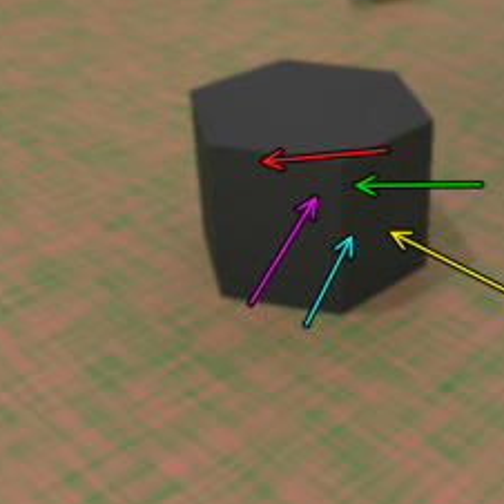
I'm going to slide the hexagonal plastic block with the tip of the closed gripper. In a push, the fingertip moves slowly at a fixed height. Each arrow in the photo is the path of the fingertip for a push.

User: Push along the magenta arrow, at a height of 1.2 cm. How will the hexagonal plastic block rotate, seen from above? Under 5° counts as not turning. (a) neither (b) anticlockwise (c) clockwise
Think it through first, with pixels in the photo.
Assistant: The push goes from (250, 303) to (314, 198).
In the photo, it goes mostly up.
The center of mass is at (311, 180). Projected to the push's height, it's at (311, 202).
The push's line passes through the center of mass.
Pushing up, through the center of mass, slides it with almost no turn.
Answer: a
